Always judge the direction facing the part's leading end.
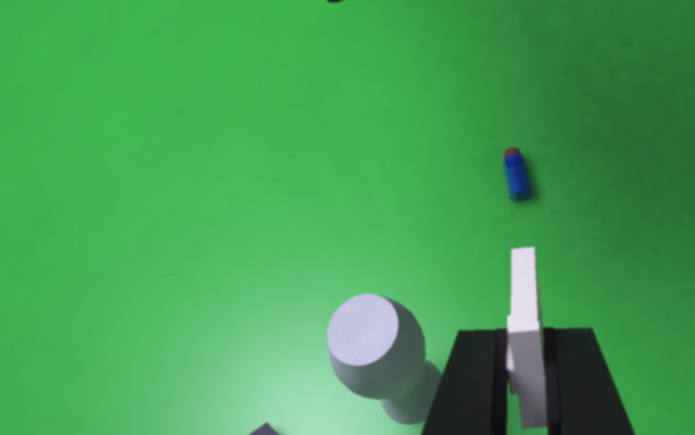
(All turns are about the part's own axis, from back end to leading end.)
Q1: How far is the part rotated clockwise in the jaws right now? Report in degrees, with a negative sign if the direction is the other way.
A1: 5
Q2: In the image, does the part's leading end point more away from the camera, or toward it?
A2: Away
